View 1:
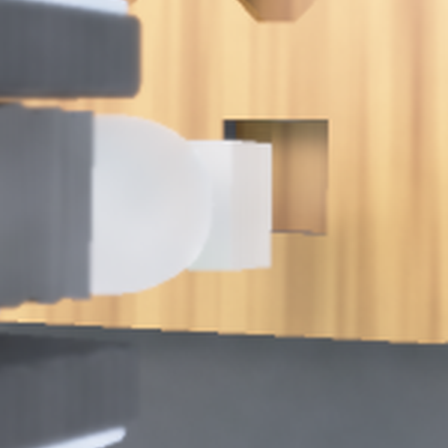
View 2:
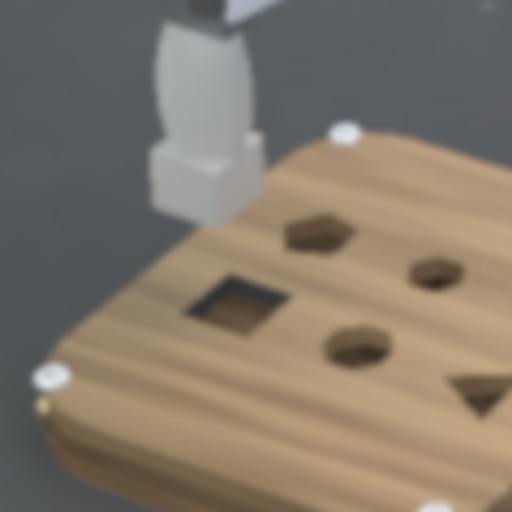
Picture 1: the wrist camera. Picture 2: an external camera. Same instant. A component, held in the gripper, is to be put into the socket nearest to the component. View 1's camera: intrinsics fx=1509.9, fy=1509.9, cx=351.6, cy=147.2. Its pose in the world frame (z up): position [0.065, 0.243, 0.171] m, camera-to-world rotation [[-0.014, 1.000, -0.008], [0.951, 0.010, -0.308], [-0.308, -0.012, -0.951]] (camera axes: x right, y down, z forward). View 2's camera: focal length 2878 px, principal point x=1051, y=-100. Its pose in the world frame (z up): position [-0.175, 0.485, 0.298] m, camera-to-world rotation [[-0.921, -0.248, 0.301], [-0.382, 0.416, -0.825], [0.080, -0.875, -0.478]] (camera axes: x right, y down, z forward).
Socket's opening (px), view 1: x=274, y=176
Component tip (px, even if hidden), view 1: x=217, y=204
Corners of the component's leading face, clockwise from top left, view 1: x=167, y=147, x=271, y=147, x=269, y=263, x=164, y=260
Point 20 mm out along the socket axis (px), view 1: x=202, y=177
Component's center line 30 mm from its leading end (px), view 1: x=67, y=204
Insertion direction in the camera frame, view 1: [0.31, 0.01, 0.95]
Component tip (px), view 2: x=209, y=200
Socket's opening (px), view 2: x=237, y=305
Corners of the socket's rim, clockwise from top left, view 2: x=179, y=314, x=229, y=272, x=295, y=295, x=246, y=338
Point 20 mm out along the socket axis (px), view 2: x=230, y=201
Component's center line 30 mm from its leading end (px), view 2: x=202, y=37
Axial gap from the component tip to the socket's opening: 20 mm
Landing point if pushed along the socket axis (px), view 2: x=216, y=306
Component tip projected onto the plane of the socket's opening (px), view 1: x=288, y=200
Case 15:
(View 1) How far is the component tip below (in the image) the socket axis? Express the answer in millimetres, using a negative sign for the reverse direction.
+3
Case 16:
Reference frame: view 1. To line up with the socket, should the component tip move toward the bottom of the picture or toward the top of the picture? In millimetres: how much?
Up, 3 mm
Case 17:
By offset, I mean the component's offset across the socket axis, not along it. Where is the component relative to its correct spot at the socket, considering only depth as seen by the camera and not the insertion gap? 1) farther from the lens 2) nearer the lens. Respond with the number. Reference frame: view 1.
2
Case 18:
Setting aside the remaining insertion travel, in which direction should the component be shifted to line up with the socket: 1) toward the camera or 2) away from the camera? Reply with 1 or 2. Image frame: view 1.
2
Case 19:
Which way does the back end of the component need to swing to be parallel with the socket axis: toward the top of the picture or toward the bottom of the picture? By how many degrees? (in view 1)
Down, 1°
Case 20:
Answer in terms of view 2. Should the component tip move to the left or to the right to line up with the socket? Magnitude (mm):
Right, 3 mm
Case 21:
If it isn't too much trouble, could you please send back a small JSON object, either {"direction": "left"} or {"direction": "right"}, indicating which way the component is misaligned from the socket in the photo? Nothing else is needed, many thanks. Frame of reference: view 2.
{"direction": "left"}
